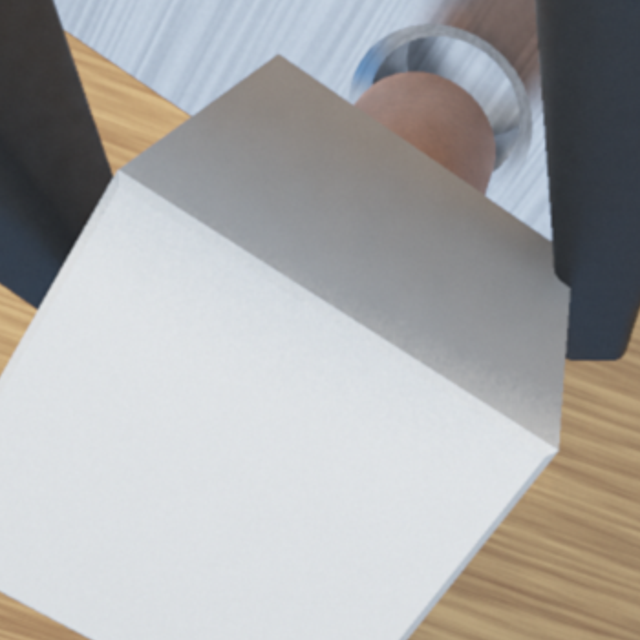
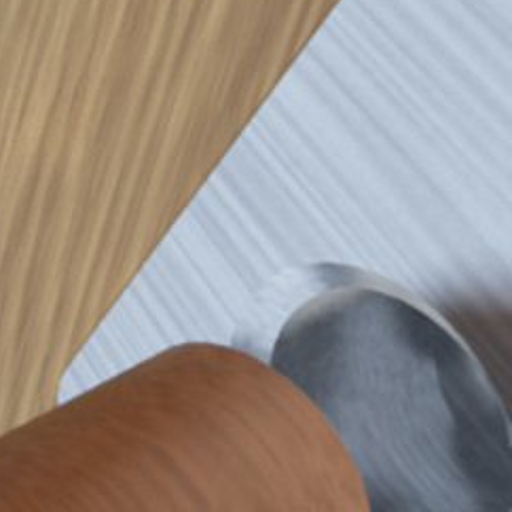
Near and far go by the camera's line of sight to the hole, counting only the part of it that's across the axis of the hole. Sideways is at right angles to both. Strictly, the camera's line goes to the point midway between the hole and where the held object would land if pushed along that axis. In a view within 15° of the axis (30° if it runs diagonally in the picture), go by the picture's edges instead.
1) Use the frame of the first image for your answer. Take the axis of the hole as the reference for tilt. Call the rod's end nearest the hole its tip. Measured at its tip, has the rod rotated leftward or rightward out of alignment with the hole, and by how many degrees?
Leftward, 8°

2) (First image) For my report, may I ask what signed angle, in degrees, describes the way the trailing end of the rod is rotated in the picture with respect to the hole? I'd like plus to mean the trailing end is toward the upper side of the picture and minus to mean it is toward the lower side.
+8°
